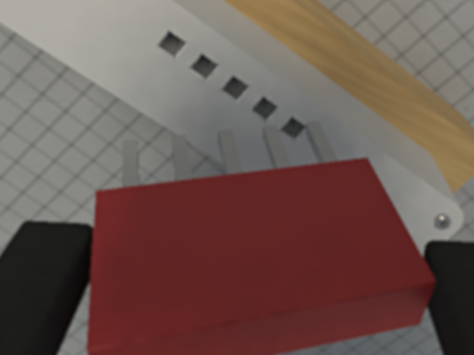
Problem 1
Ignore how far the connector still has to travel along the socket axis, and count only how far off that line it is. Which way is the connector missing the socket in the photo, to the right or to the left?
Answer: It's missing it to the left.

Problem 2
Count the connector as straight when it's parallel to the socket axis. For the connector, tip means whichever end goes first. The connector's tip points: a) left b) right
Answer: a

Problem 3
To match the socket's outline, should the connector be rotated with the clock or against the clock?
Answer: with

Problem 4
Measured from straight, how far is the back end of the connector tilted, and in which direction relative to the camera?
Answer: 9°, away from the camera
